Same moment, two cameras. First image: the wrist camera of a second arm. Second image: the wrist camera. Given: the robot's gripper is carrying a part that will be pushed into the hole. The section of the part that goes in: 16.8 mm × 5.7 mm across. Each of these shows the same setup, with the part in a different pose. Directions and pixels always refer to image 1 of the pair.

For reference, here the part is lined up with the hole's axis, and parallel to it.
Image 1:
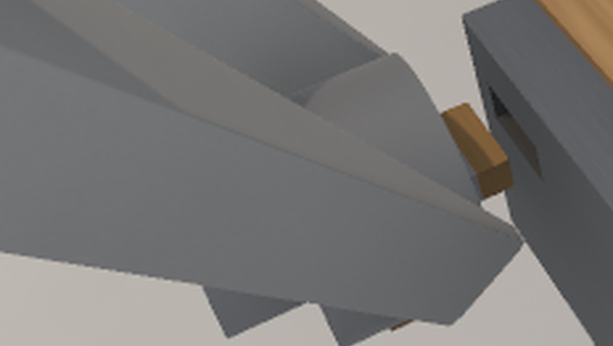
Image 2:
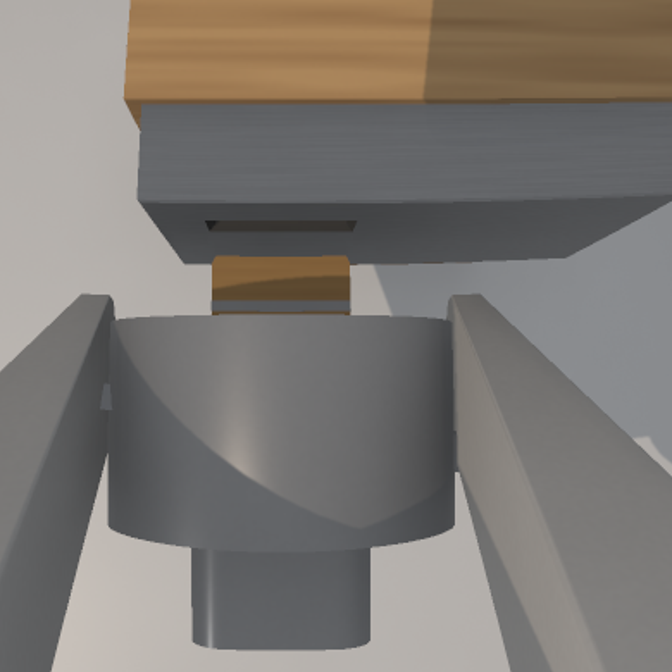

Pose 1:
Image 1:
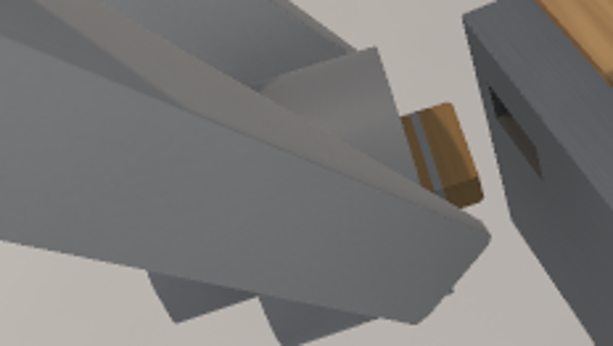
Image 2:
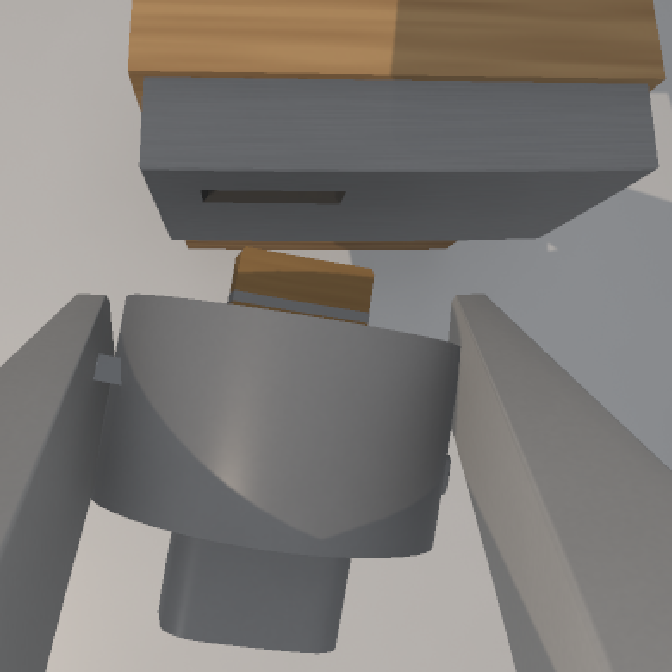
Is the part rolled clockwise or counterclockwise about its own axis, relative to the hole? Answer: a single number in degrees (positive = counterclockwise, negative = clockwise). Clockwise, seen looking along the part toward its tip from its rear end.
-6.9
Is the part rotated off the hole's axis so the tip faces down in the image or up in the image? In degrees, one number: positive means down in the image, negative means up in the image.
5.8
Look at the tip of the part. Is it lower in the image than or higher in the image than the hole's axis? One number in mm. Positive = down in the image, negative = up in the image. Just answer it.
0

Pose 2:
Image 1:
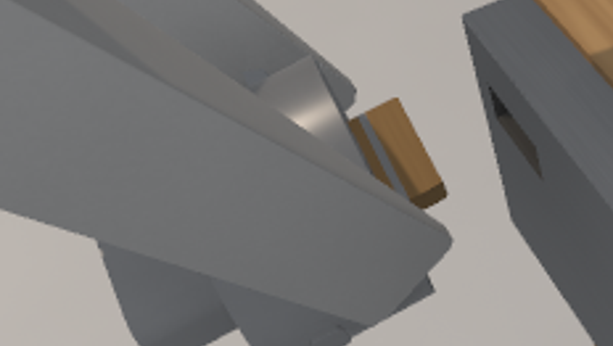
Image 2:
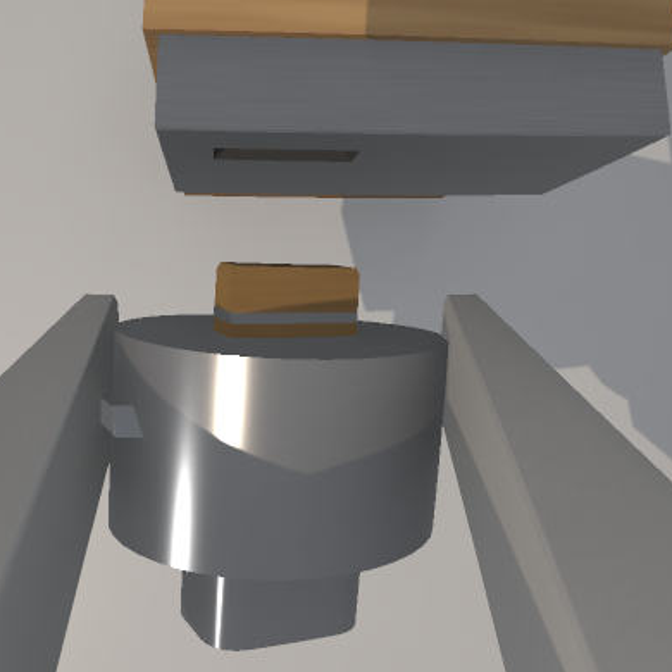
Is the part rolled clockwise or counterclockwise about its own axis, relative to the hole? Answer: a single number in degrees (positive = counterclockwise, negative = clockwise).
-21.9
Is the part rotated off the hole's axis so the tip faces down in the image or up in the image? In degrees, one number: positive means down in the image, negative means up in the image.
-4.3
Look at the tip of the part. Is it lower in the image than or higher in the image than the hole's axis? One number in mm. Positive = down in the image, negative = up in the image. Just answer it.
-4

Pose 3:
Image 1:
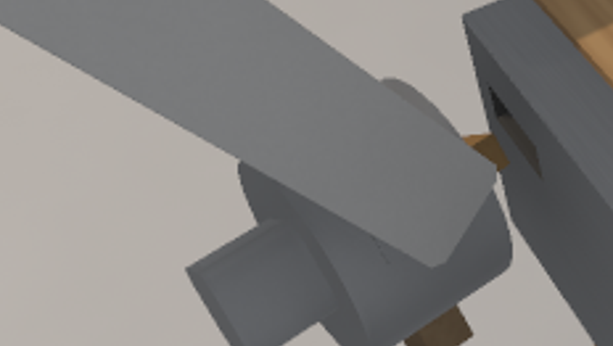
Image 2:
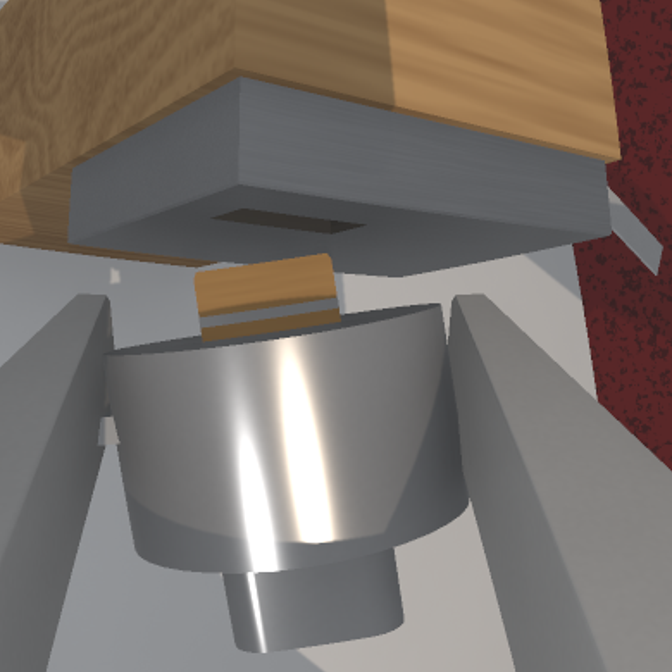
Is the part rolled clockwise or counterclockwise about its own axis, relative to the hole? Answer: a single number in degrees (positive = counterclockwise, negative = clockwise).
34.4
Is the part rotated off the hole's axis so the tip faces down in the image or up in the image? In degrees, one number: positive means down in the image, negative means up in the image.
-8.0
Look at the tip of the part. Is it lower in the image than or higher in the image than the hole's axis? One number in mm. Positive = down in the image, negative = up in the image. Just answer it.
0
